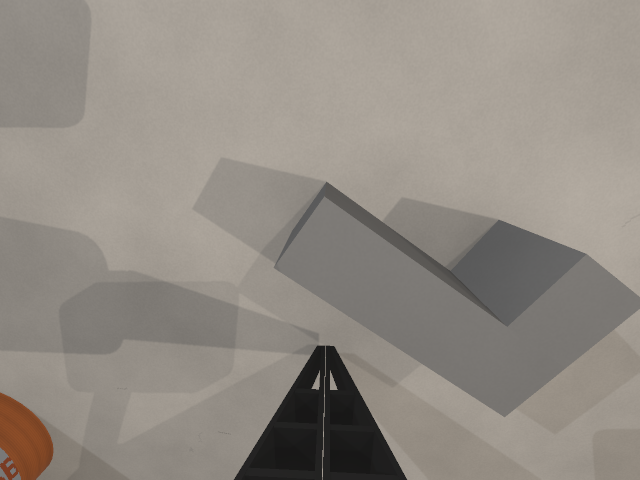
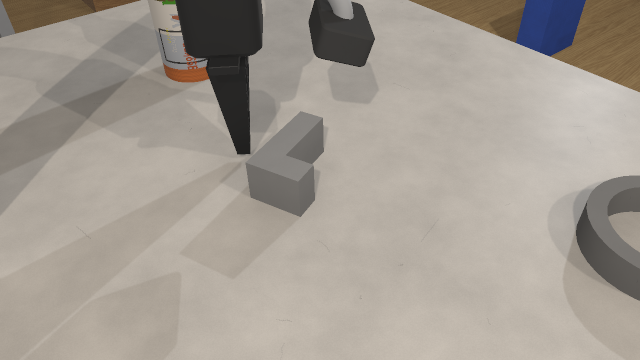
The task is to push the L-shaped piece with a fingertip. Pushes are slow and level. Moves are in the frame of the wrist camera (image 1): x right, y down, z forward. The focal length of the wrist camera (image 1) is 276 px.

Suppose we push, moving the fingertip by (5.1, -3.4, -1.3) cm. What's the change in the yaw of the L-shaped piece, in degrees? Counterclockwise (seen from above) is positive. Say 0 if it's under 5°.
35
